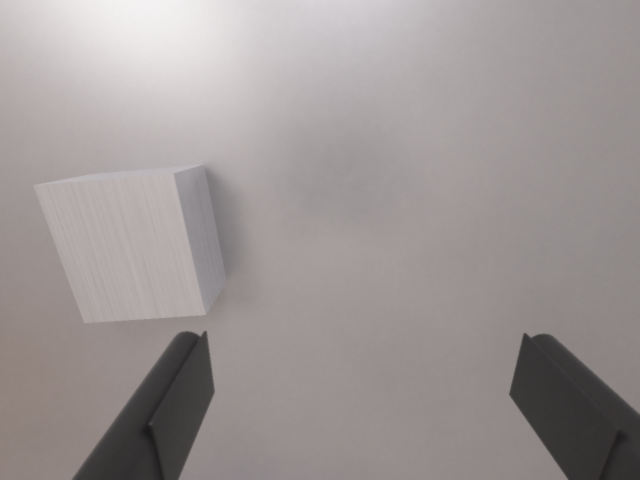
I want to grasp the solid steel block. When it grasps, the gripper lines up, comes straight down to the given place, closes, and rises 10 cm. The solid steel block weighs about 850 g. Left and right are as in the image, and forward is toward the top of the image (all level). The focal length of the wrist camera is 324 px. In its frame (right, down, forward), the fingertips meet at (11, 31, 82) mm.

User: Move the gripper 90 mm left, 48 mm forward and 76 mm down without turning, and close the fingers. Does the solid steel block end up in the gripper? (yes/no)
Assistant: no
